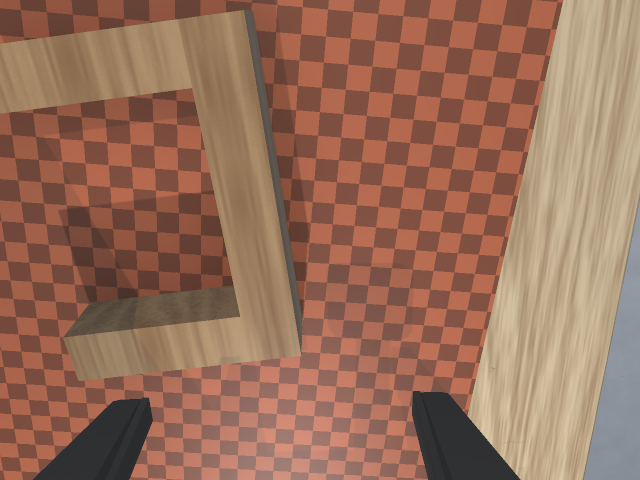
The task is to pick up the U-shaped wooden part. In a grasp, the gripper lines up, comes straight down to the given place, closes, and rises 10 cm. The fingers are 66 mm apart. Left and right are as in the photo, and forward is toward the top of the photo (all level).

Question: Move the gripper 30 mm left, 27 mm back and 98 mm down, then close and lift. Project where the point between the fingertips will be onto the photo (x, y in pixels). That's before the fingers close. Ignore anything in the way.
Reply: [227, 308]

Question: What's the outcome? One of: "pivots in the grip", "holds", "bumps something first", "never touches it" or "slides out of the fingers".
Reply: never touches it
